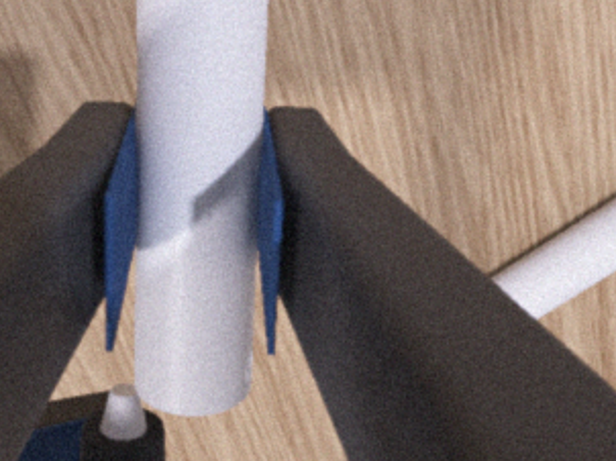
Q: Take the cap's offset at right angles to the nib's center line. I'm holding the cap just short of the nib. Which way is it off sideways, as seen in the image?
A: Right.
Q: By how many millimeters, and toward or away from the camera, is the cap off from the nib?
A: 3.9 mm toward the camera.
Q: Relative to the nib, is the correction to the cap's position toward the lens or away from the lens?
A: Away from the lens
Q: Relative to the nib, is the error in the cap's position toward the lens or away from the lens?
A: Toward the lens
